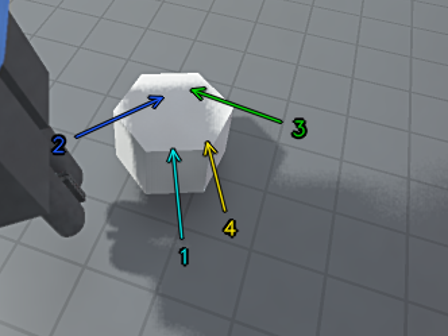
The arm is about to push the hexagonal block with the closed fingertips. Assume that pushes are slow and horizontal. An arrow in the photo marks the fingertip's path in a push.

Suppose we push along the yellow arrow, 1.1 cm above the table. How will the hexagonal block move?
It slides, and turns counterclockwise by about 30° (seen from above).
